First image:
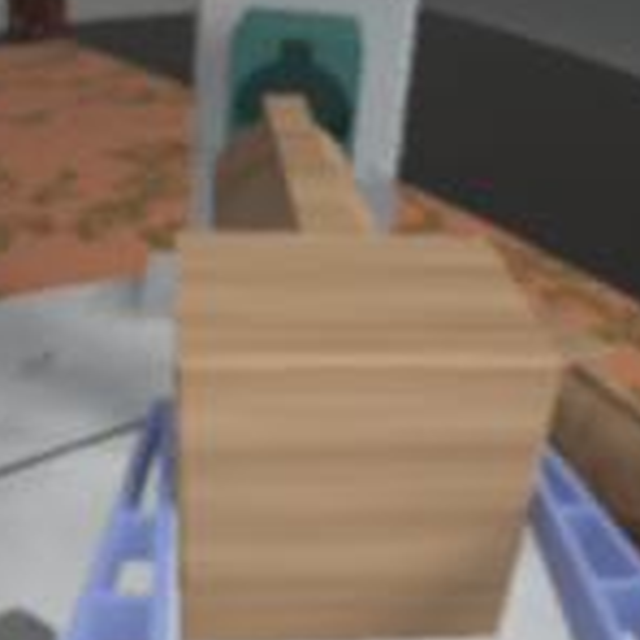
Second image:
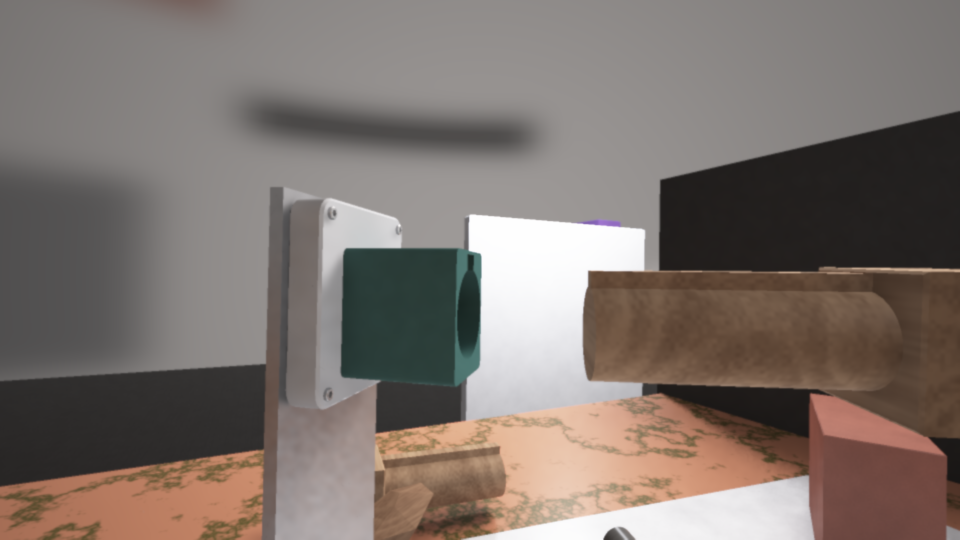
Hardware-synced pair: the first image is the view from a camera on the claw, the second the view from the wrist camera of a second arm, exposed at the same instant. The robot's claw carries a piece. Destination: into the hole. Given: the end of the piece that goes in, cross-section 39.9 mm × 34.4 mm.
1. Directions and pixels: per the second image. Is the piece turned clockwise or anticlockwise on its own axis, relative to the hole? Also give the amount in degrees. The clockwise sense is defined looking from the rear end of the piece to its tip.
2° anticlockwise
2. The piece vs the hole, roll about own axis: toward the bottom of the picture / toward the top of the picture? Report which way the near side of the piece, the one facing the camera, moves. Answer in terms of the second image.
Down
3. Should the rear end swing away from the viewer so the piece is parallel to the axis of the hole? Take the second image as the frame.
No
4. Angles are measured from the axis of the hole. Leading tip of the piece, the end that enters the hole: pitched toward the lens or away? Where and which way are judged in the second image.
Toward the lens
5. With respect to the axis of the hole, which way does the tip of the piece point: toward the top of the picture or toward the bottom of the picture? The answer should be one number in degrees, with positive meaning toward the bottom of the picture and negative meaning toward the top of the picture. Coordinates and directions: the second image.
1
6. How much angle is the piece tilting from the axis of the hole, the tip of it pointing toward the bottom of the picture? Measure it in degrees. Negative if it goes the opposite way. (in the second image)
1
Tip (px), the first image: (280, 184)
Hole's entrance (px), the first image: (291, 117)
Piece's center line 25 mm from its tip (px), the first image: (289, 220)
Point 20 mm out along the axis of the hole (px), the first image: (287, 136)
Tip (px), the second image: (588, 332)
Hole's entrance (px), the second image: (469, 313)
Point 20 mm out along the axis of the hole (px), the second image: (520, 315)
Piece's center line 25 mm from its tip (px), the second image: (659, 334)
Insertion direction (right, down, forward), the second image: [-0.97, -0.01, 0.24]
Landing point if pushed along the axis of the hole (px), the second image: (469, 327)
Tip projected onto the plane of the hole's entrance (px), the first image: (289, 134)
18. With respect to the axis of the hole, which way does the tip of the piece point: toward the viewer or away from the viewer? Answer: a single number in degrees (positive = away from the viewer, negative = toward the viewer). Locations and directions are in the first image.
1
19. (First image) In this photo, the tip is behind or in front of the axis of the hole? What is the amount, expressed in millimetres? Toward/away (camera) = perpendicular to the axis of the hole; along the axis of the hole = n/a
5.2 mm behind
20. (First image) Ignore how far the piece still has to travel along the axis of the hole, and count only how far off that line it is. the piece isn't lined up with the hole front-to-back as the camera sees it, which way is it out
back, away from the camera
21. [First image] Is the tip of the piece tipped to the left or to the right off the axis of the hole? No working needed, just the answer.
Left
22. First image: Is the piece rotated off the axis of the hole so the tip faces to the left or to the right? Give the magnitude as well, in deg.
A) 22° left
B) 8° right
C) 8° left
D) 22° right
C
